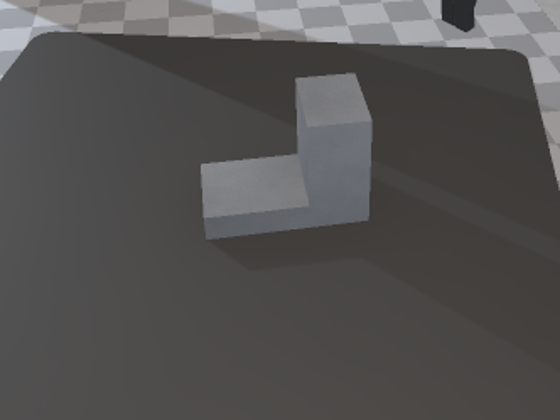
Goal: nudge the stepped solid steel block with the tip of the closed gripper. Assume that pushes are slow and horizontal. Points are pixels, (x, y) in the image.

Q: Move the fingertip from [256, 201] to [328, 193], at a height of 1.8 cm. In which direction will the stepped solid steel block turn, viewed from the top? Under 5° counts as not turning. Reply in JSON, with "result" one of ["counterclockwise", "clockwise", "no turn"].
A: {"result": "counterclockwise"}
